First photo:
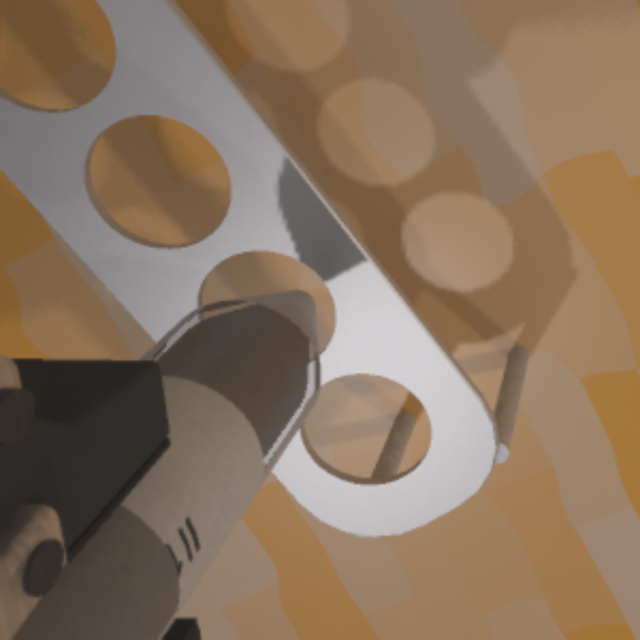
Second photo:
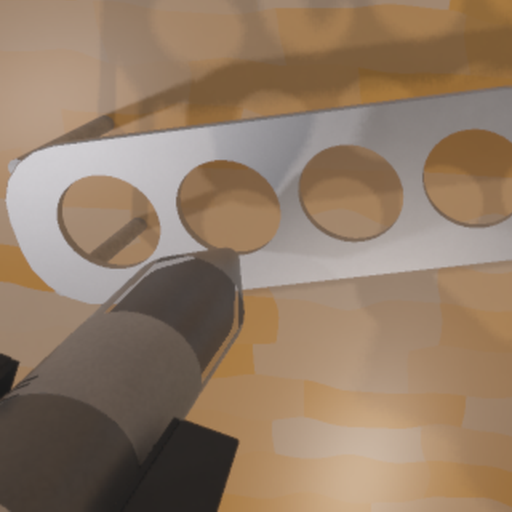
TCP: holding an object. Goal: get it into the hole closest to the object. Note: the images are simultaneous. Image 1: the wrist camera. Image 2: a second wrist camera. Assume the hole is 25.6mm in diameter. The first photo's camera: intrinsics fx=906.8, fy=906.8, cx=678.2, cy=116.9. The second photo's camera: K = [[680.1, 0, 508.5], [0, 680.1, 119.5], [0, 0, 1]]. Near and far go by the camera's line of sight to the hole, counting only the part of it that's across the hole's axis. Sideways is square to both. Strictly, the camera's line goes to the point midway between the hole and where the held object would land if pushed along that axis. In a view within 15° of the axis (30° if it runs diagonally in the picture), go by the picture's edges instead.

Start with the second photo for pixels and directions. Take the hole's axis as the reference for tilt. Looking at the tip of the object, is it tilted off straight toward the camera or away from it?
Away

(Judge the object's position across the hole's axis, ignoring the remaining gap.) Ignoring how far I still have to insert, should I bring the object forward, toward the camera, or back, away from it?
I should bring it forward.

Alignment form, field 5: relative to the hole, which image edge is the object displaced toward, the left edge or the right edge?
Right edge

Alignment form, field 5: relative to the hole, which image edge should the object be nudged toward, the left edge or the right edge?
Left edge

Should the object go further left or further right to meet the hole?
left
